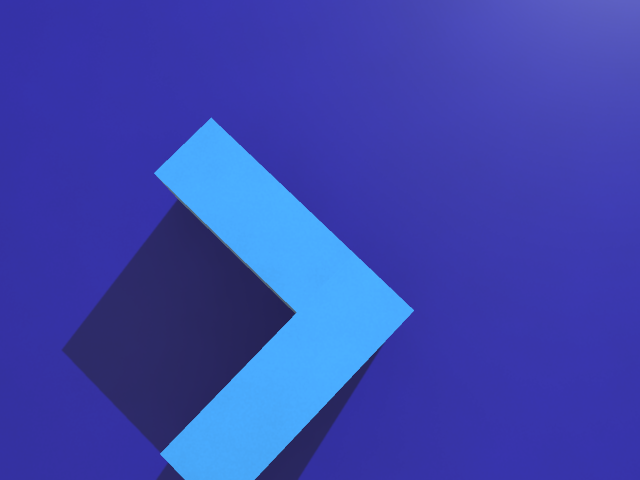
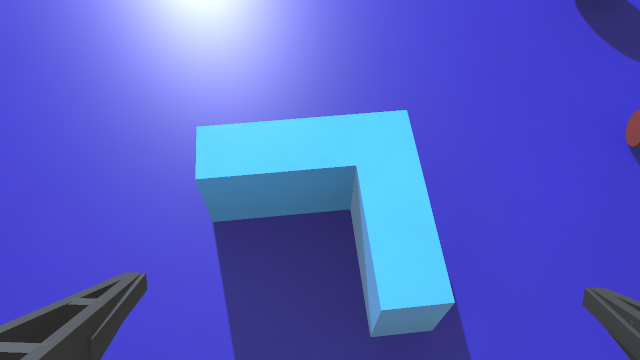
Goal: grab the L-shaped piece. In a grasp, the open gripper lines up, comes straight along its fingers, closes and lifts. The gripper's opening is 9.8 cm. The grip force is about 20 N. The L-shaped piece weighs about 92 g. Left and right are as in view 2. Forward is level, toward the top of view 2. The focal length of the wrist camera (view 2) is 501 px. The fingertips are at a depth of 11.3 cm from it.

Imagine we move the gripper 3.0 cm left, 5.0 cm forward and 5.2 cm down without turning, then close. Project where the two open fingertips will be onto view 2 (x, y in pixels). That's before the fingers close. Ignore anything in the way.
(130, 197) and (398, 205)

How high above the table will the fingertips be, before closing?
2.3 cm

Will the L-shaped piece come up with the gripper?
No.

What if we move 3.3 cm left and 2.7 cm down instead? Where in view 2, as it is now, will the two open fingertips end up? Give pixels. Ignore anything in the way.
(53, 314) and (415, 326)

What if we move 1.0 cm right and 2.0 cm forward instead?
(201, 202) and (601, 215)

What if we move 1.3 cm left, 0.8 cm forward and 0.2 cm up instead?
(96, 245) and (523, 258)
